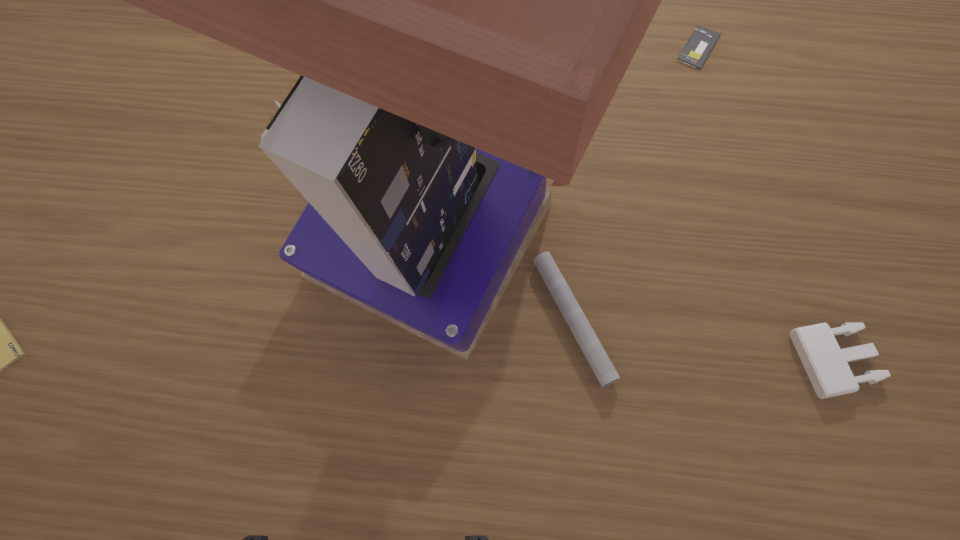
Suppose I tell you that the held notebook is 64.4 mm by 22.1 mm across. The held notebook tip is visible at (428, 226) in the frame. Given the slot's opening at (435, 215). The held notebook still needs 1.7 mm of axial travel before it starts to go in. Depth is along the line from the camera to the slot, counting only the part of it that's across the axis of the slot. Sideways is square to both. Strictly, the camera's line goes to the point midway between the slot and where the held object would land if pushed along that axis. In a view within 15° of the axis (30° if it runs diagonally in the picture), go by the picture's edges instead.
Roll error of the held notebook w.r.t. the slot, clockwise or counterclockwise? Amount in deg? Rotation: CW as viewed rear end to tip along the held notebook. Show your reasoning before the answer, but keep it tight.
Across its tip, its midline runs from (395, 286) to (459, 169)
Matched to the slot, that would run from (395, 286) to (459, 169)
So it's rolled about 0°
Answer: 0 degrees
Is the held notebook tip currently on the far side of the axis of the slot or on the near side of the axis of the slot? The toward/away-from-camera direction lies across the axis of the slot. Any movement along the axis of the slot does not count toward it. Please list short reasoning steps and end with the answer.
Tip at (428, 226), slot at (435, 215)
Gap along the axis ≈ 1.7 mm
Pushed straight in, it lands at (428, 227)
Its miss has a component of 8.1 px to the near side
Scale that way ≈ 1.97 px/mm
Offset = 8.1 / 1.97 = 4.1 mm
Answer: near side
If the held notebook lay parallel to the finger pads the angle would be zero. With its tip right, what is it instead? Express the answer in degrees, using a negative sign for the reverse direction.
-3
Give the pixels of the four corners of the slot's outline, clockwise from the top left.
(445, 148), (488, 166), (424, 286), (381, 265)
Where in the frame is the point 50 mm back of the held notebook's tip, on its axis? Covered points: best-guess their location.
(412, 182)
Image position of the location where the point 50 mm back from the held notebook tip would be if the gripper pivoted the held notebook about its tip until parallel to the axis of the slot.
(404, 182)
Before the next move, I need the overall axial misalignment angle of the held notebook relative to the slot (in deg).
4 degrees
